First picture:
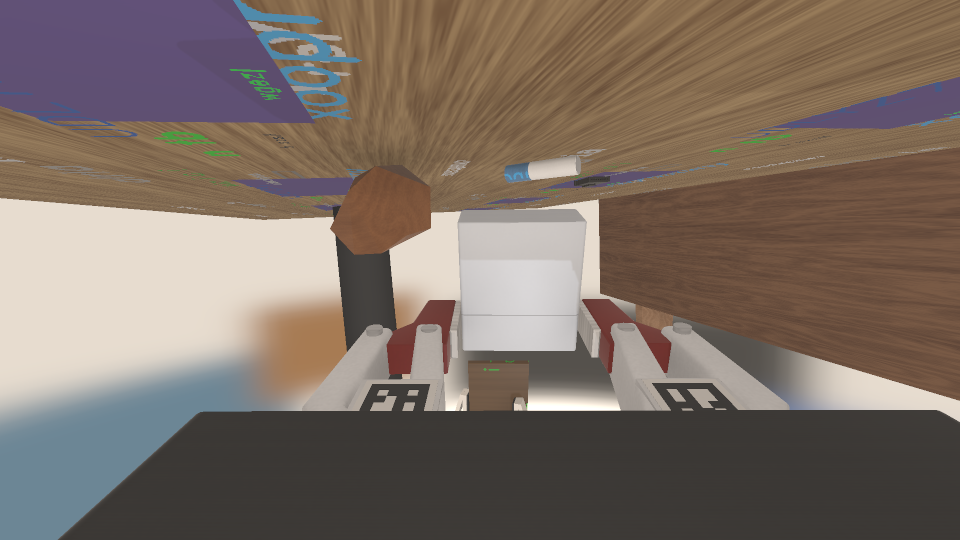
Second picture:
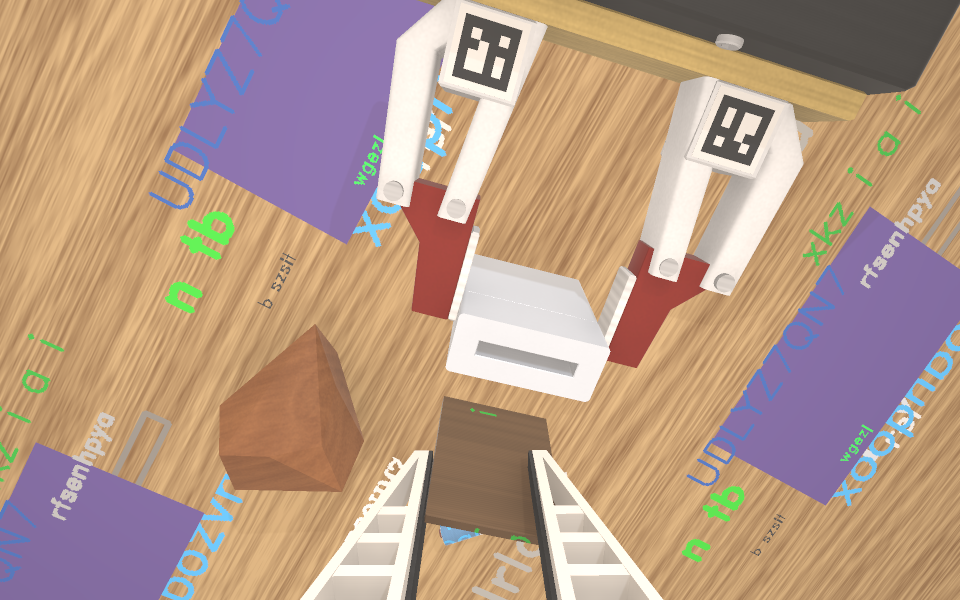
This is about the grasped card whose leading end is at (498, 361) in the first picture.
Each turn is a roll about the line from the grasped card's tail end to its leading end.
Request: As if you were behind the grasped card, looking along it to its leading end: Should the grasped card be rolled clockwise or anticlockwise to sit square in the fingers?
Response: anticlockwise
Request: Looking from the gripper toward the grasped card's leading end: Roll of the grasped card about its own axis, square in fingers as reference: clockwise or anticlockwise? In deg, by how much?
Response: clockwise, 15°
